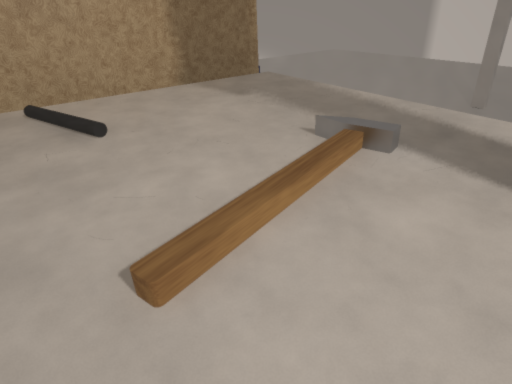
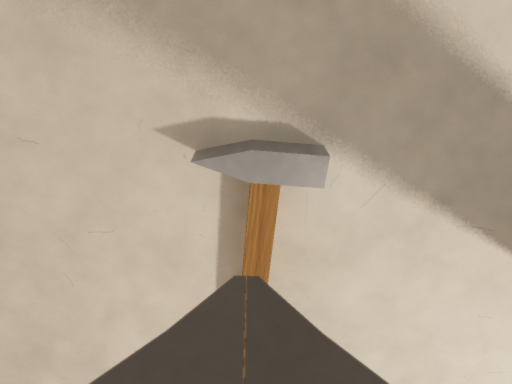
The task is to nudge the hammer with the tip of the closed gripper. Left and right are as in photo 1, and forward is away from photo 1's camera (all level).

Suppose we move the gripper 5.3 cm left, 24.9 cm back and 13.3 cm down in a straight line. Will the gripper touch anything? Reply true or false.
false
